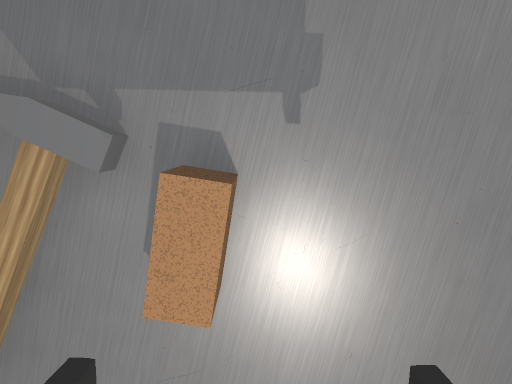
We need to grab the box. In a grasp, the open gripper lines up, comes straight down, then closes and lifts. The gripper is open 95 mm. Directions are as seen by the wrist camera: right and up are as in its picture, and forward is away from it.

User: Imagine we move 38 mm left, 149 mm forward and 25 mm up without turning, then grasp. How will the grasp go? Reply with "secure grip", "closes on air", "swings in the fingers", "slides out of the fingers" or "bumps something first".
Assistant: secure grip

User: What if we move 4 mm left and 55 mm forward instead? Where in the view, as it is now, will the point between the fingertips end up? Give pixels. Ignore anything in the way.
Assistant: (244, 312)
